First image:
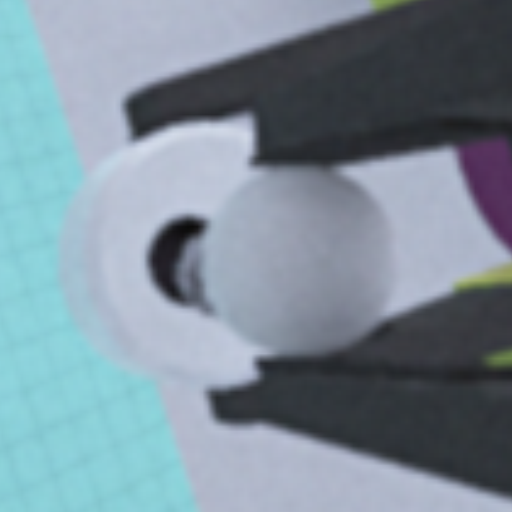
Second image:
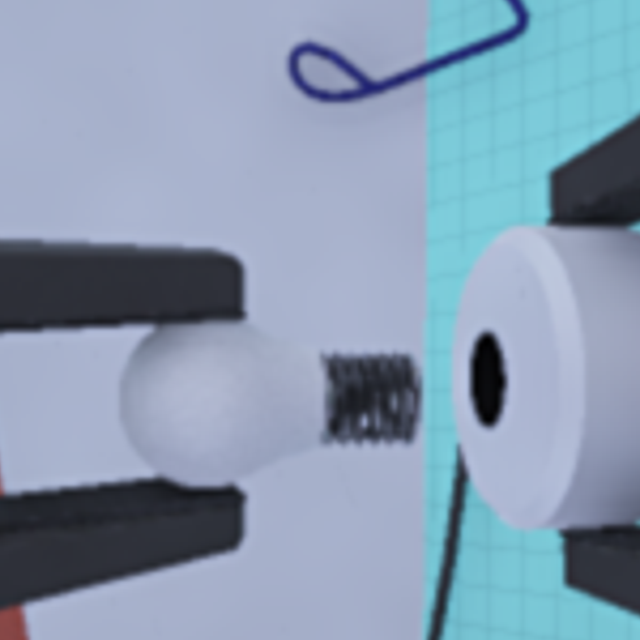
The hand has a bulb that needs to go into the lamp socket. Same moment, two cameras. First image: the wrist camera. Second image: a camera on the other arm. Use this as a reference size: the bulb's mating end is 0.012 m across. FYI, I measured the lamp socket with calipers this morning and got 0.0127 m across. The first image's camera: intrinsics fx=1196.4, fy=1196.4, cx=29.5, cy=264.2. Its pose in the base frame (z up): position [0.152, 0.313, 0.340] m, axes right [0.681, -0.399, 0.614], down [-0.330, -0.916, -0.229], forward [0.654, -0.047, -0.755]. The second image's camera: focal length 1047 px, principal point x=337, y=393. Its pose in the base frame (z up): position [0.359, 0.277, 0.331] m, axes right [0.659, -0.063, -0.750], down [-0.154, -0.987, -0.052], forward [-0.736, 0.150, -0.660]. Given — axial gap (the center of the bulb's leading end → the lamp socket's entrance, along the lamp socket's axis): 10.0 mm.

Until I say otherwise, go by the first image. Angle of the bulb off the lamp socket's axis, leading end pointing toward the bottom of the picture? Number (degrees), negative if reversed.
+1.0
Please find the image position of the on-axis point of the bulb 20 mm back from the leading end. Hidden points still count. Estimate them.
x=280, y=264
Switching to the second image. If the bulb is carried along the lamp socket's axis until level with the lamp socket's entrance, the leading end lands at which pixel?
x=486, y=396
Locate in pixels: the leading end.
x=410, y=398
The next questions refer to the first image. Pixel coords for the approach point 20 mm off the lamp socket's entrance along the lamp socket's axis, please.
x=249, y=252
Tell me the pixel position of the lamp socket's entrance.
x=190, y=261
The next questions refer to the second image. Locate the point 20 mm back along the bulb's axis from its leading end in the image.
x=250, y=399
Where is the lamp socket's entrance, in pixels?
x=486, y=379
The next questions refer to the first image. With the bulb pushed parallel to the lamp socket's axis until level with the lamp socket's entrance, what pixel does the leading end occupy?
x=192, y=276
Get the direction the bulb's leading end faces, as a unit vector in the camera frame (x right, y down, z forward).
[-0.18, 0.06, 0.98]
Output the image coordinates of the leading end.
x=220, y=273
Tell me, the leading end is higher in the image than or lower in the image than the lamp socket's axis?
Lower
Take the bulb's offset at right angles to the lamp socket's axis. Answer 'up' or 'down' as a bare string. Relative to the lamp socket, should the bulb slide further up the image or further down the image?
up
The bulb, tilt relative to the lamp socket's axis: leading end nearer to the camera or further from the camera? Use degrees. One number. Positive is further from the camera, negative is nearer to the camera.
+2.6
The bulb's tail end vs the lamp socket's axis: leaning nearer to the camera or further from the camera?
Nearer
